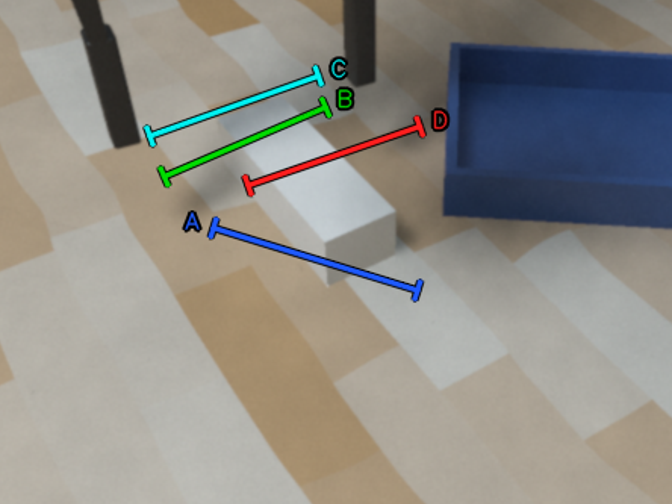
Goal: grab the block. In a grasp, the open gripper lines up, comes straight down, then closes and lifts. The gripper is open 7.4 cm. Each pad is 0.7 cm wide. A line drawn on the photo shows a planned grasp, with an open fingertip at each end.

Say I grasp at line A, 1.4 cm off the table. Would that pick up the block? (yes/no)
no
